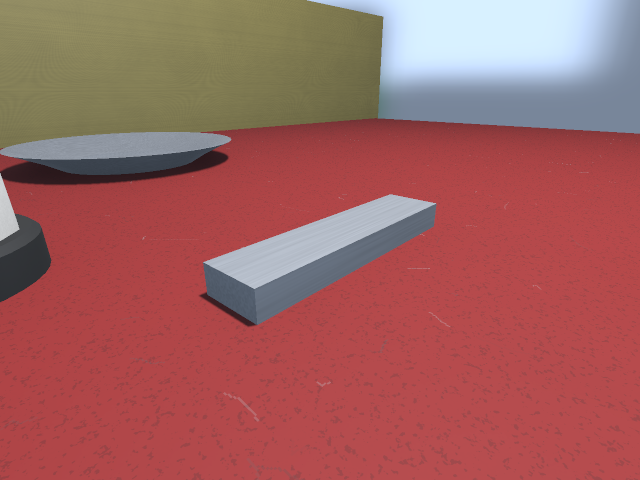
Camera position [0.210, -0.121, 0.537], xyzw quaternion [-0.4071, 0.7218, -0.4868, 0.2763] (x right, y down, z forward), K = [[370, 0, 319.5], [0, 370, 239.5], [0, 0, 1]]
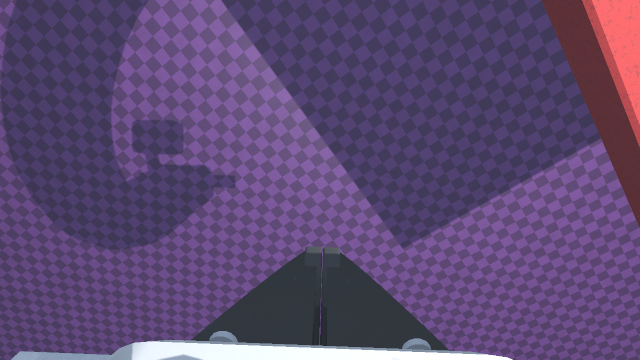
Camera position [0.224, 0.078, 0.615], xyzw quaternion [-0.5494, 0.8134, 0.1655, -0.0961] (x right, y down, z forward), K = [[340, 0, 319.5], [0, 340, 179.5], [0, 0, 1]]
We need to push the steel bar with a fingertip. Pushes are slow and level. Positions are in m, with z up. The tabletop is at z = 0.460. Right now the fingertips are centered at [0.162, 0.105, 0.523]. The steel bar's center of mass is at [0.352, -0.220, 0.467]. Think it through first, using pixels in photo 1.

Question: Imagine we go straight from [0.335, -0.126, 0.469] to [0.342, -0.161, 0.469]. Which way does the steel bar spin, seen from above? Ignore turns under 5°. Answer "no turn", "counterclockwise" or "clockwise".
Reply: Center of mass: [343, 240]
Path: [145, 305] to [237, 273]
Looking along the push, its line passes 0.002 m left of the center of mass.
That leaves almost no lever to turn it.
Answer: no turn
